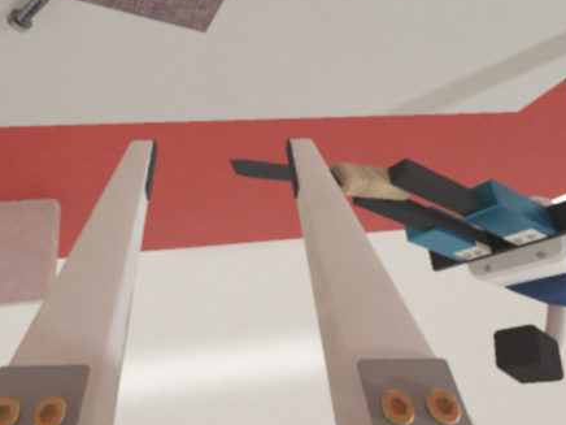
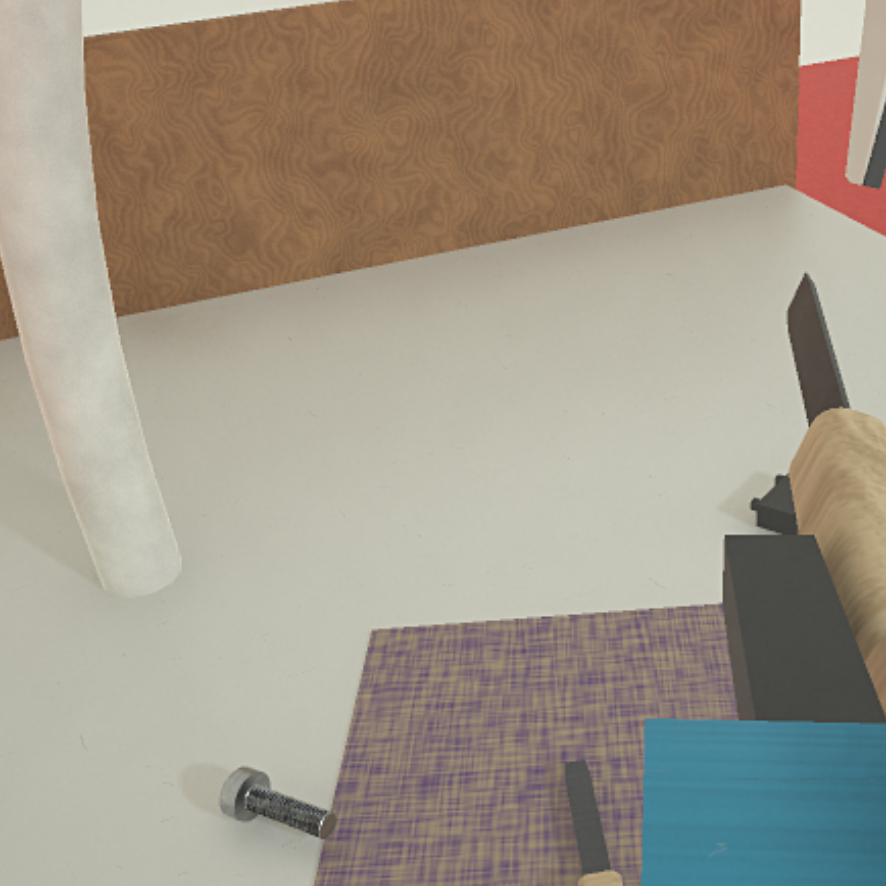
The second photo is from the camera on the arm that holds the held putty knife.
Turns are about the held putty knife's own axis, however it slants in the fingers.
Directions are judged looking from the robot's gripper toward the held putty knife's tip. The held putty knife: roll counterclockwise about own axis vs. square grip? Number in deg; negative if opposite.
-19
